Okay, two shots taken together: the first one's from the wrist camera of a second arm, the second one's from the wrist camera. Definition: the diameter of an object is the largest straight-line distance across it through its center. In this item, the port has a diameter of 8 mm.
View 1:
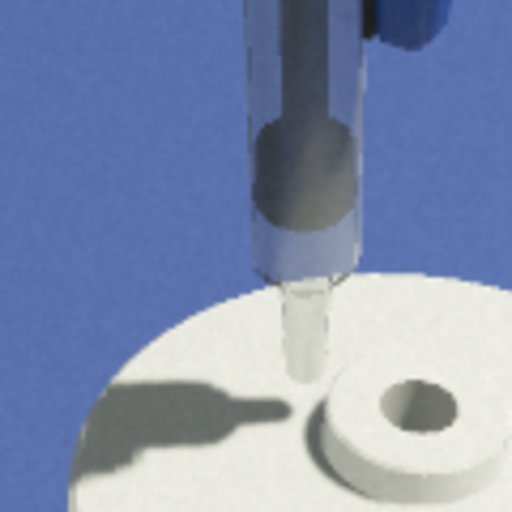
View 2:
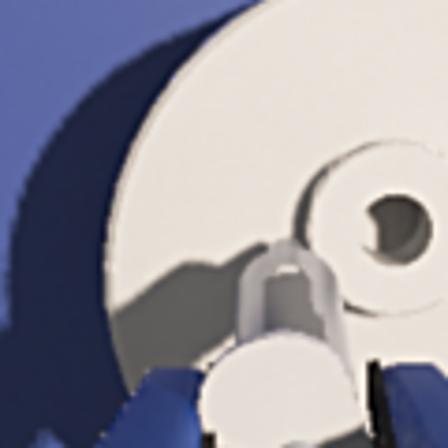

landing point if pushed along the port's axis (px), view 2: (286, 254)
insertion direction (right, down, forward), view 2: [-0.02, -0.18, 0.98]
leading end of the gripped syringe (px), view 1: (305, 368)
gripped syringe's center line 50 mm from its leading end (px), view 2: (296, 420)
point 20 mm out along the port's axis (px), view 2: (415, 256)

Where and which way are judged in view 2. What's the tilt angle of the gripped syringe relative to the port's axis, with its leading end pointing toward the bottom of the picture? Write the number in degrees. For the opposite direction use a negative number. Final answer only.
-7

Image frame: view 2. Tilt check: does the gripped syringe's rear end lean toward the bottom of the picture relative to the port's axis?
yes

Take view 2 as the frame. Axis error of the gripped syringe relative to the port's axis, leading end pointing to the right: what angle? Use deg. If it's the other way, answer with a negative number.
1
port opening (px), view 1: (418, 406)
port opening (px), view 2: (395, 230)

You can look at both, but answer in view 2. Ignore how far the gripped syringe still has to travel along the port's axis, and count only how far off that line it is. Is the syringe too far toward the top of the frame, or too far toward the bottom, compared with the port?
Too far toward the bottom

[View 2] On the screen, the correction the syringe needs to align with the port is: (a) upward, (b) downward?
(a) upward
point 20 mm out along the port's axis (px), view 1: (444, 246)
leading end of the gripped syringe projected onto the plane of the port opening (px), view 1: (304, 377)
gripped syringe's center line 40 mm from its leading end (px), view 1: (304, 45)
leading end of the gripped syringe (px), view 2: (286, 255)
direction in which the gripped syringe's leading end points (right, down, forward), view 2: [0.00, -0.30, 0.95]

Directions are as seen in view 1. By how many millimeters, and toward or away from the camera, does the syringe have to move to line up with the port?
2.3 mm toward the camera.

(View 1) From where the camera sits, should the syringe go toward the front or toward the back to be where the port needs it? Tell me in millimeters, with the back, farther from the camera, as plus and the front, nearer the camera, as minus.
-2.3 mm
